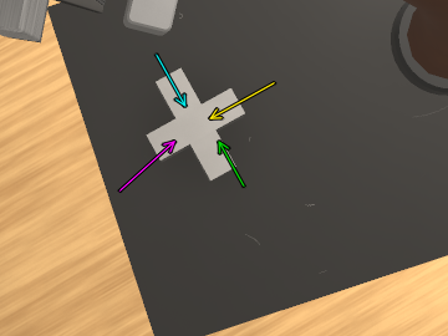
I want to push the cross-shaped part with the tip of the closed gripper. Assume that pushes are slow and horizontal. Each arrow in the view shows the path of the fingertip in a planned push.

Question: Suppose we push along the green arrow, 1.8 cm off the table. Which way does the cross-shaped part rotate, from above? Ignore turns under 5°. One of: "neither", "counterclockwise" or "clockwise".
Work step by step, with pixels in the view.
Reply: The push goes from (243, 186) to (219, 142).
In the view, it goes mostly up.
The center of mass is at (195, 126).
The push's line passes right of the center of mass.
Pushing up, right of the center of mass, turns it counterclockwise.
Answer: counterclockwise
